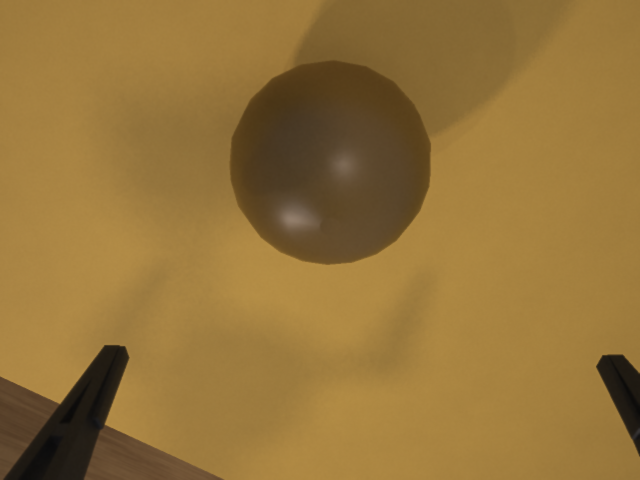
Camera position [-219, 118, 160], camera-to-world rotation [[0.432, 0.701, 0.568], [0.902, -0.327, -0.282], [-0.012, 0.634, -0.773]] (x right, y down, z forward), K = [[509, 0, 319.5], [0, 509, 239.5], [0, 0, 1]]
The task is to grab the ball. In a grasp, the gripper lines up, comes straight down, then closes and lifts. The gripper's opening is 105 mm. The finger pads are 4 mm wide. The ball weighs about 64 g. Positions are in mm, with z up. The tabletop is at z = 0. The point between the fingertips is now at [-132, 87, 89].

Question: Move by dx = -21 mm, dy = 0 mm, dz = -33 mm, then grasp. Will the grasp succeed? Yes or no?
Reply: No

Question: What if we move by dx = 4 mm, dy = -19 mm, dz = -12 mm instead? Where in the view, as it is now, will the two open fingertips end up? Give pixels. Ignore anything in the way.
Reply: [92, 342] and [502, 349]

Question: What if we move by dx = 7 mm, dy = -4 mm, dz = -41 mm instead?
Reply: [175, 257] and [531, 263]
